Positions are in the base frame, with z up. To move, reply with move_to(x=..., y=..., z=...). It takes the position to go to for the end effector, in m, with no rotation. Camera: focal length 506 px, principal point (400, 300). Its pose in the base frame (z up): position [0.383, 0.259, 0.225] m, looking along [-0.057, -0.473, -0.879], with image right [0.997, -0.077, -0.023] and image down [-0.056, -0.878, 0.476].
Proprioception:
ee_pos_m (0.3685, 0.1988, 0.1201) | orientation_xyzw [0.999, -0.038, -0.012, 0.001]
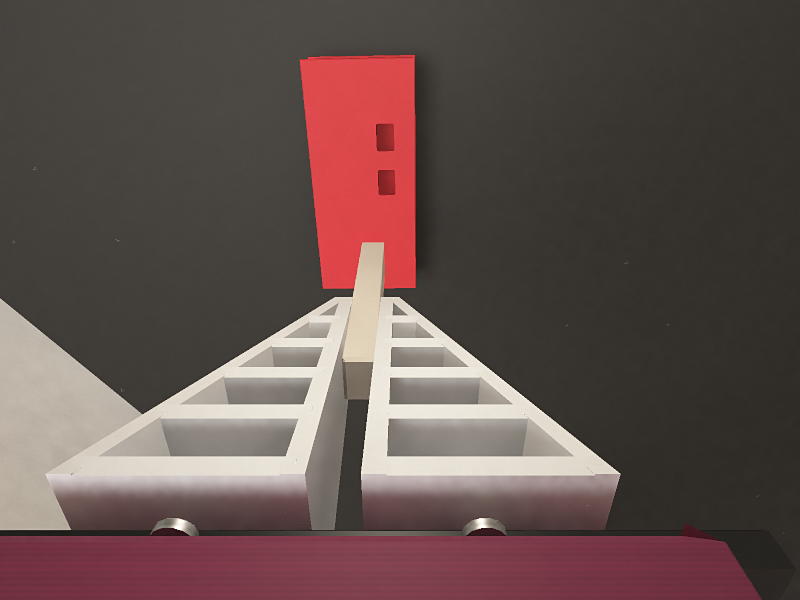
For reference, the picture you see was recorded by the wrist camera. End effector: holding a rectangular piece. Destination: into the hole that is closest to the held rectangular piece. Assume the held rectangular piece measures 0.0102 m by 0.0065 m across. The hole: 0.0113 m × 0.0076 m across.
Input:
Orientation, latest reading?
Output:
[0.999, -0.038, -0.012, 0.001]
